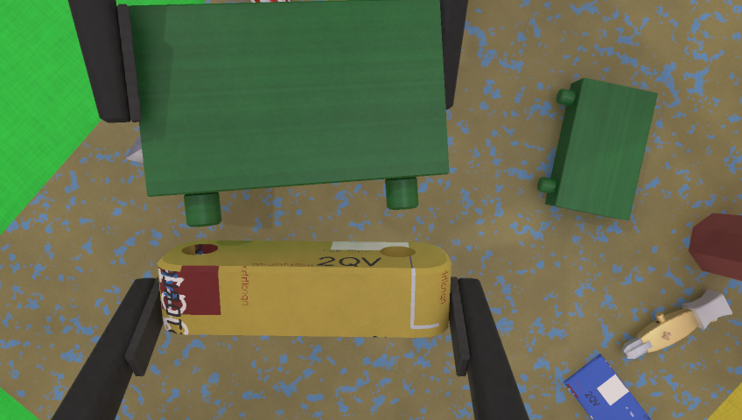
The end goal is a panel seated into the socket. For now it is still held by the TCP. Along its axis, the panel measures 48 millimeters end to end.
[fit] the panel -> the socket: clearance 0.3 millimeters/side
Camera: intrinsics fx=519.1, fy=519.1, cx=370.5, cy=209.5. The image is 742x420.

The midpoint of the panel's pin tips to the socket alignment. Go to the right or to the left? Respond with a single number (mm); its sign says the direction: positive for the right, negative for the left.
-2.0
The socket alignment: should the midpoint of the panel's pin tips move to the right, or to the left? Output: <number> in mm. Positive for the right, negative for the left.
-2.0
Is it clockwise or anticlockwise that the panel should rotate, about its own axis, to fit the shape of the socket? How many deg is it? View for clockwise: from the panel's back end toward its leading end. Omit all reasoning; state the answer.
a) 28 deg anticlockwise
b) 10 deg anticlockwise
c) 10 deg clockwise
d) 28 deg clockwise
c
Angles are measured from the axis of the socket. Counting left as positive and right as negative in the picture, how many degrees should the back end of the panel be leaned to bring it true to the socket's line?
-3°
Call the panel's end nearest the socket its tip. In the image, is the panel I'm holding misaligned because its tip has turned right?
Yes
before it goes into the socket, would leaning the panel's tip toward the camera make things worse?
yes
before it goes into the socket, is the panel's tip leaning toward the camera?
yes
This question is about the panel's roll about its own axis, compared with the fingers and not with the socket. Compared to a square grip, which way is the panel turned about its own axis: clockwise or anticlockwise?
clockwise
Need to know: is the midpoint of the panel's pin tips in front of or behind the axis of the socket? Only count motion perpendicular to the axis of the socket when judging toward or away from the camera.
behind
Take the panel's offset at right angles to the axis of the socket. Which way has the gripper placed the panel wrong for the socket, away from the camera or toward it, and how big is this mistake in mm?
Away from the camera, 2.2 mm.
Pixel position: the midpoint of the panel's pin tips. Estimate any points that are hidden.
[306, 216]
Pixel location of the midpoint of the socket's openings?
[298, 250]
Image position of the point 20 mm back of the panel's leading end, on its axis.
[299, 132]
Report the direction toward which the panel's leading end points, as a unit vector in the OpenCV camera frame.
[0.07, 0.99, 0.09]
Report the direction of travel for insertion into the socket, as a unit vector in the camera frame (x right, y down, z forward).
[-0.01, 0.97, 0.24]
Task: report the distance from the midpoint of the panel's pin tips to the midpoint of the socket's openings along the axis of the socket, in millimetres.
7.8 mm
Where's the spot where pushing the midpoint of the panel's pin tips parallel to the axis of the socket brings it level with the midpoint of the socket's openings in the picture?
[307, 247]
